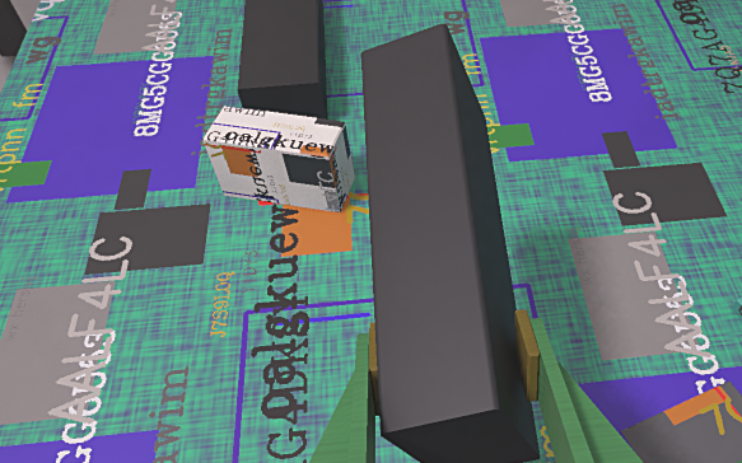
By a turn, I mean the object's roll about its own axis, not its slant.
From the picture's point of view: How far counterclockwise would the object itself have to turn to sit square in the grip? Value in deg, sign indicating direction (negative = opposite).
-18.8
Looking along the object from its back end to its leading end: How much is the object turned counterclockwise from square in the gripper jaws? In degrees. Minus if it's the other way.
+18.8
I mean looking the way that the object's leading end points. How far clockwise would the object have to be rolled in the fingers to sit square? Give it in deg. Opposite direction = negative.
+18.8
